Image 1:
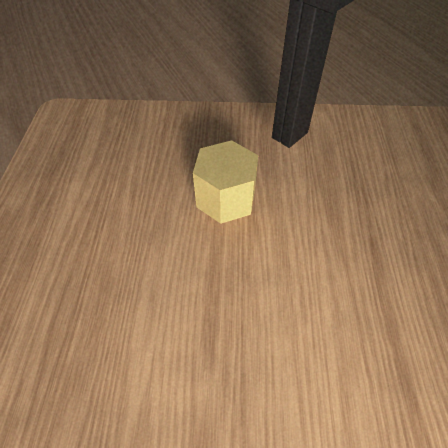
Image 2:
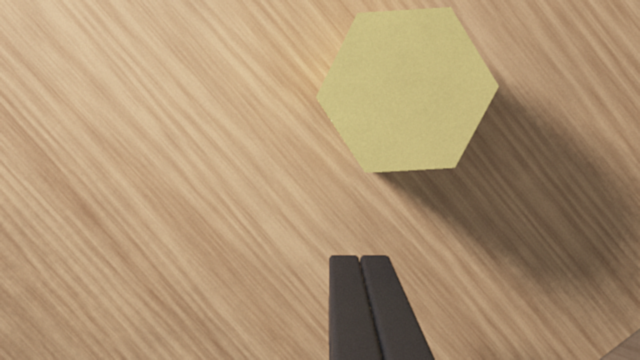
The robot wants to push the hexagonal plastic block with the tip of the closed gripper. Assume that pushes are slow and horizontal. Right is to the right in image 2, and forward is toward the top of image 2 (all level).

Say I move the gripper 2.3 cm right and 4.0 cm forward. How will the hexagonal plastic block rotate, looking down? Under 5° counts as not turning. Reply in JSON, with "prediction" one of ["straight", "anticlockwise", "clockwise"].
{"prediction": "anticlockwise"}

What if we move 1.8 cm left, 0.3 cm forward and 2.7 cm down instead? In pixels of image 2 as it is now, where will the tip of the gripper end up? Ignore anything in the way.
(299, 258)

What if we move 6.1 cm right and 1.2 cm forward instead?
(579, 255)

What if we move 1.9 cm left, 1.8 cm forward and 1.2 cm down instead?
(294, 224)
